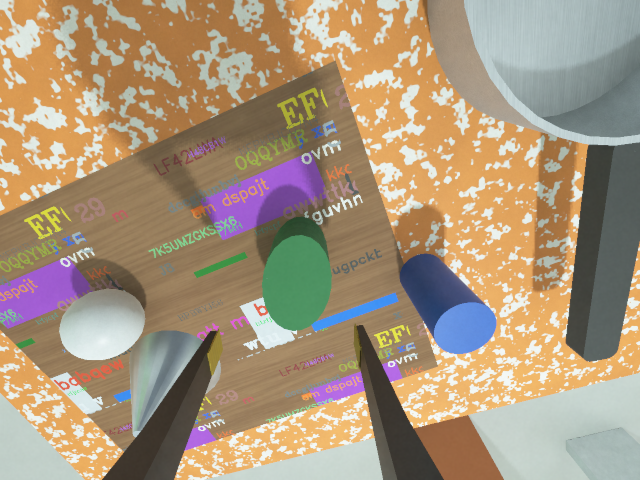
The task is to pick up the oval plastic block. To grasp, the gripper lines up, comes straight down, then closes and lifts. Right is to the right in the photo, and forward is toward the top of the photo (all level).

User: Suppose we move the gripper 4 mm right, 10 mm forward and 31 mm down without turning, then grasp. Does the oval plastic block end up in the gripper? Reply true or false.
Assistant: false

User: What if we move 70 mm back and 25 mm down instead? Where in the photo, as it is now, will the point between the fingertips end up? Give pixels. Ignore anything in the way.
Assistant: (294, 394)

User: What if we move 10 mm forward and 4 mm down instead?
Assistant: (287, 314)

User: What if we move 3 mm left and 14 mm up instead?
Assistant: (279, 357)

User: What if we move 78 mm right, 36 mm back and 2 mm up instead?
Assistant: (428, 387)
